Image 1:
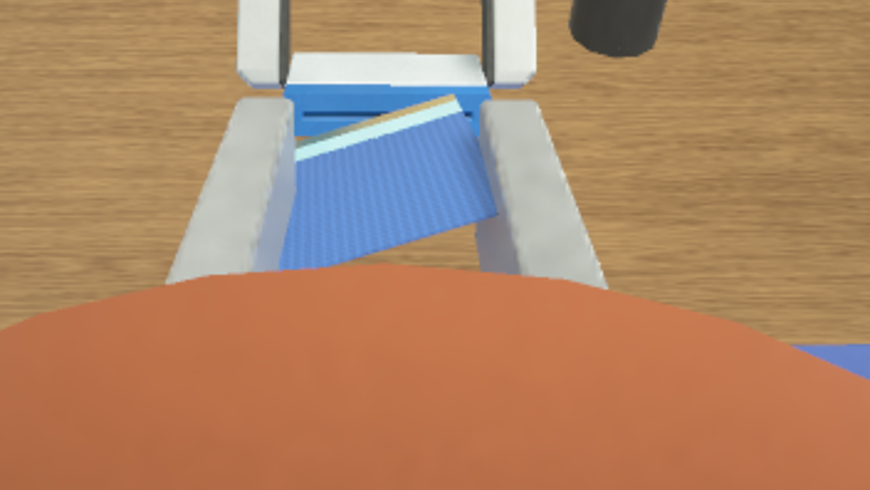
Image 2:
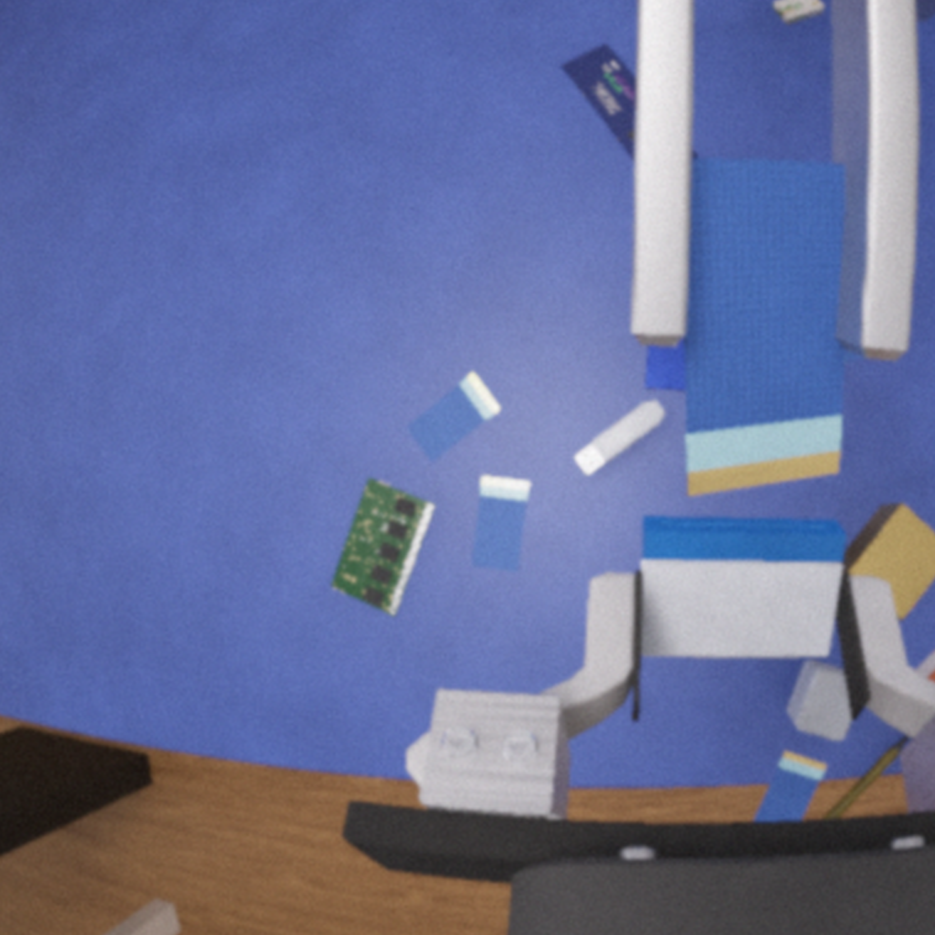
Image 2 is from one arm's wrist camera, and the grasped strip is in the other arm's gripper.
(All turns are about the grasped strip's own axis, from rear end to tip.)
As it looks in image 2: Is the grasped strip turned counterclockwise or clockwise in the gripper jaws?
counterclockwise
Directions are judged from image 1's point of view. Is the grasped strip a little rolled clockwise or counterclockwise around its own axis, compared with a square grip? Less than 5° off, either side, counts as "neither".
counterclockwise
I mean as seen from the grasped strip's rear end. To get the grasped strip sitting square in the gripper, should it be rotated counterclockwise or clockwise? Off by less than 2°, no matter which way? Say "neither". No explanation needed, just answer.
clockwise
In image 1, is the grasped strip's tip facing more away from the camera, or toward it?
away
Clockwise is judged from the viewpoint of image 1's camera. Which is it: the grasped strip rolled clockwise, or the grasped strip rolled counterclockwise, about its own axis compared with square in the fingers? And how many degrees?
counterclockwise, 17°
